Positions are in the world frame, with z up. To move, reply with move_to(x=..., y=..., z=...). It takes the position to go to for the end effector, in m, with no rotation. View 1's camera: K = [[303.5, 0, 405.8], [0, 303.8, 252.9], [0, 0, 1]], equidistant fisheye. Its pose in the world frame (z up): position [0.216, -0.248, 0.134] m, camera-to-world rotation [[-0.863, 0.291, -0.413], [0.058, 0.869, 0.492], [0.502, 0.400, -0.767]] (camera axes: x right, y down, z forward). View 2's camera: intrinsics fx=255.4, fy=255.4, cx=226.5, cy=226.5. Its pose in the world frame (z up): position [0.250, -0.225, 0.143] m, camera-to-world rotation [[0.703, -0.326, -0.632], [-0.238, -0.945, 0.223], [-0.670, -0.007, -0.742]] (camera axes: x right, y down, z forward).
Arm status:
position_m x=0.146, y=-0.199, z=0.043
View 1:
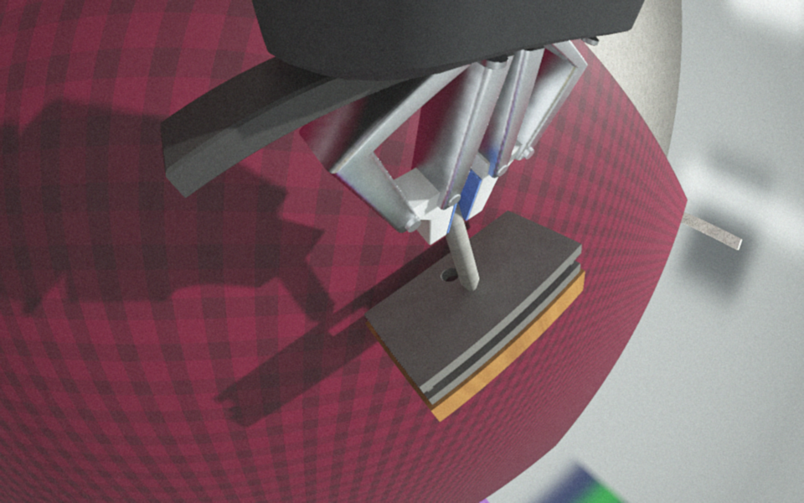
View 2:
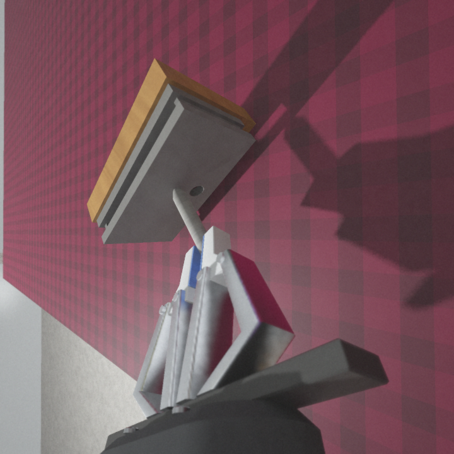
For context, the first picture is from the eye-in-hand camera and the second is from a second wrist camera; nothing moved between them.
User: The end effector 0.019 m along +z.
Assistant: move_to(x=0.146, y=-0.199, z=0.062)

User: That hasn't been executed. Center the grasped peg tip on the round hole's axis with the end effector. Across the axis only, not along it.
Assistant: move_to(x=0.147, y=-0.199, z=0.027)
